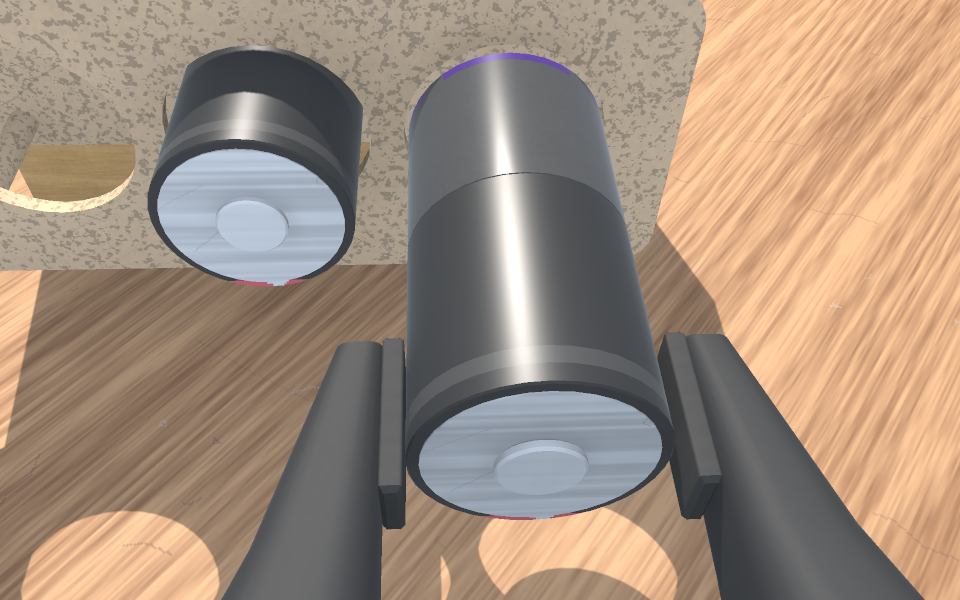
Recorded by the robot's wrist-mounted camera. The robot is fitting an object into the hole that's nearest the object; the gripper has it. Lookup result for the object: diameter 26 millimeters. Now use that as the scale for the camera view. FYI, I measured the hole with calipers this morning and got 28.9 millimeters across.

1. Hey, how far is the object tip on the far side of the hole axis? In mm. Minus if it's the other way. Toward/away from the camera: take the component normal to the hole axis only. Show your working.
Leading end at [504, 135], hole at [504, 132]
Gap along the axis ≈ 6.3 mm
Pushed straight in, it lands at [501, 106]
Its miss has a component of 26.2 px towards the camera
Scale that way ≈ 5.7 px/mm
Offset = 26.2 / 5.7 = 4.6 mm
So: -4.6
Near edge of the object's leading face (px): [496, 51]
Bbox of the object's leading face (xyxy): [409, 51, 600, 205]
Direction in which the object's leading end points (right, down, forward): [-0.05, -0.76, 0.65]
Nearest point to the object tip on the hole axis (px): [507, 161]
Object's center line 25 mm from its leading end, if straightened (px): [519, 271]
